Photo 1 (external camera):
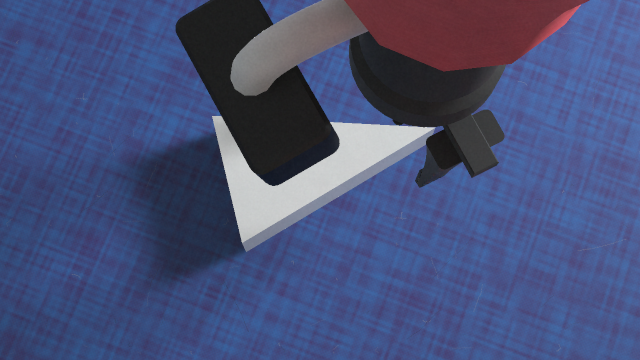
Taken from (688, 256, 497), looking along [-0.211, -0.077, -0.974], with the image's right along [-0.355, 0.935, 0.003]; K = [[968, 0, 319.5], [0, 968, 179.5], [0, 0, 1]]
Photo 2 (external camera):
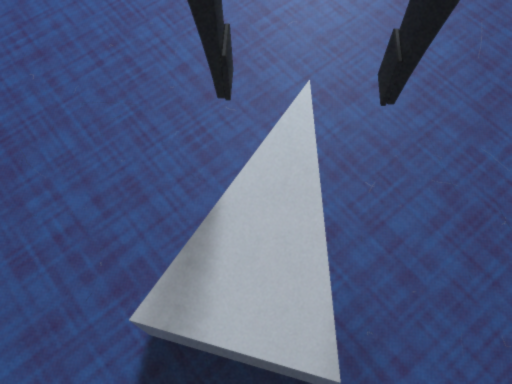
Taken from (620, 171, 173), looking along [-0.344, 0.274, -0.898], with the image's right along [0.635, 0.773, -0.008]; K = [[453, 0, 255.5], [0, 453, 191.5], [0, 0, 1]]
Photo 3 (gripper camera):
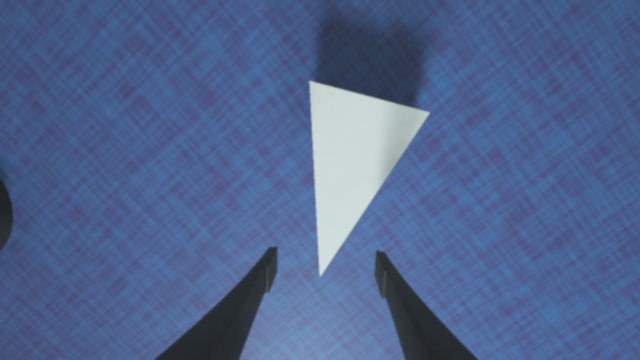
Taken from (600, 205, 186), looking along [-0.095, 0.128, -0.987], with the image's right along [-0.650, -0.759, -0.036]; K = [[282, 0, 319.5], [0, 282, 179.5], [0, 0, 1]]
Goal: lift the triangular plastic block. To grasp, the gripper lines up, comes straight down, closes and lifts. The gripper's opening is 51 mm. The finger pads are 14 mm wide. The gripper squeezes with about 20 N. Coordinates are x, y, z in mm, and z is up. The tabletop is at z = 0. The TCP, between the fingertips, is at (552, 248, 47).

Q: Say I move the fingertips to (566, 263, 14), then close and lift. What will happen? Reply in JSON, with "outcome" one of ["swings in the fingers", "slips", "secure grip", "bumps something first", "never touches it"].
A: {"outcome": "bumps something first"}

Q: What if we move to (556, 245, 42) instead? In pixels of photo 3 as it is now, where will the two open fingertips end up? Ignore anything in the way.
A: (278, 246) and (373, 250)

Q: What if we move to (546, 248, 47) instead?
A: (285, 267) and (382, 271)
